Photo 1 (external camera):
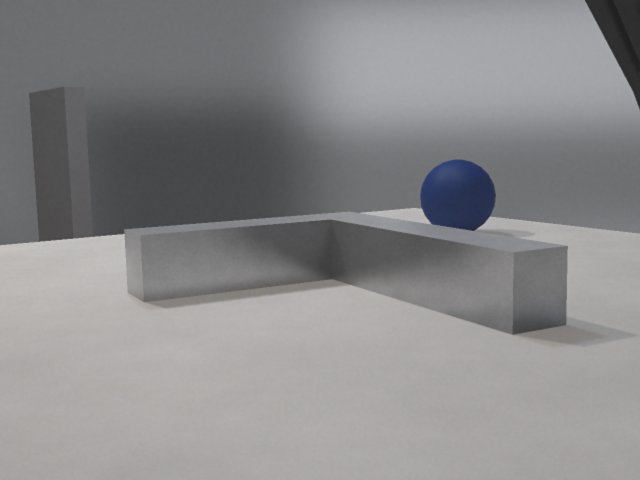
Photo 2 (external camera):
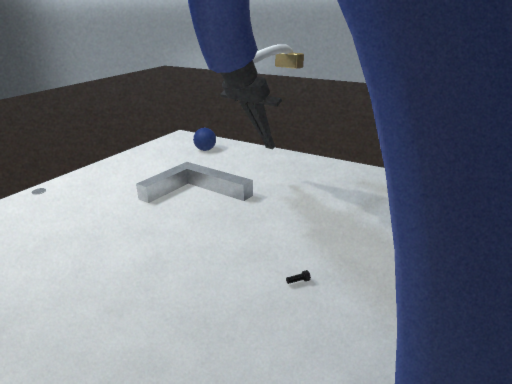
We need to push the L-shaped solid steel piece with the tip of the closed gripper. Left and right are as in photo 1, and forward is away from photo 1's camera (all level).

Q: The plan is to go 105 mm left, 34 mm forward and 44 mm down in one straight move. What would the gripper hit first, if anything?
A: The L-shaped solid steel piece
